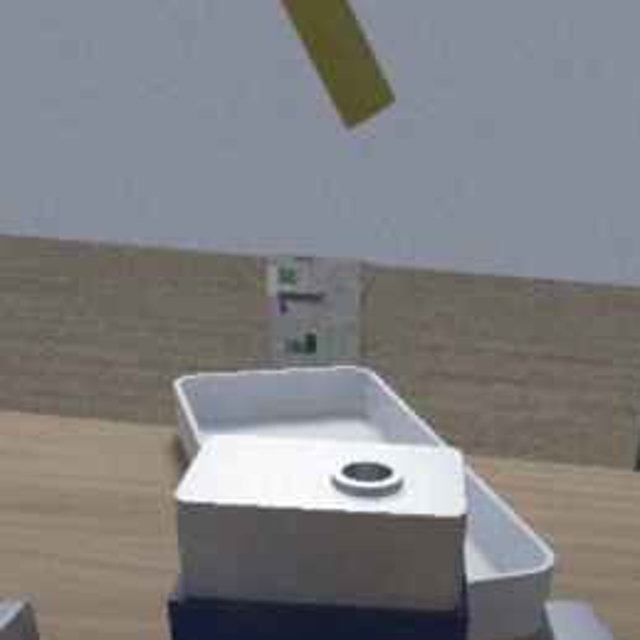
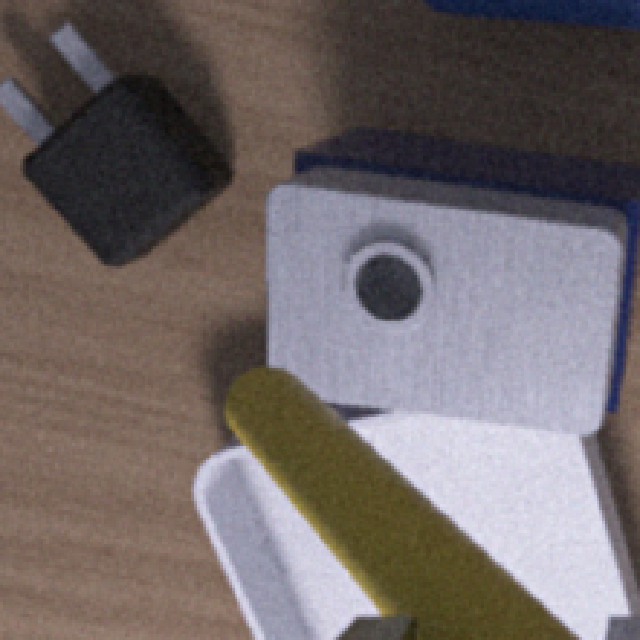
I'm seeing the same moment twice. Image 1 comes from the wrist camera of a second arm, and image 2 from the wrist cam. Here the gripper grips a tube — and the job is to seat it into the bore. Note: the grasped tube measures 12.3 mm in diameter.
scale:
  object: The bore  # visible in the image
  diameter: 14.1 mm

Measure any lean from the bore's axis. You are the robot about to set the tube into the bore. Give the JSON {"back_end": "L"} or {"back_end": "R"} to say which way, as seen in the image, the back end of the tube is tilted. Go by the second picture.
{"back_end": "R"}
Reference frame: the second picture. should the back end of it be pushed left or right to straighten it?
left
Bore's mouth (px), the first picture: (367,471)
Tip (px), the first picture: (371,114)
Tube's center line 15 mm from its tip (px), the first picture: (335,42)
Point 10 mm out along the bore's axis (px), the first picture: (368,435)
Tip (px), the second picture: (268,407)
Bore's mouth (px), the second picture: (388,288)
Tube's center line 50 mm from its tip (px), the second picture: (378,524)
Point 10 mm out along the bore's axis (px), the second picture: (377,298)
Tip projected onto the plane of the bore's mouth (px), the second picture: (395,288)
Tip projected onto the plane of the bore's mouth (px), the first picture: (361,471)
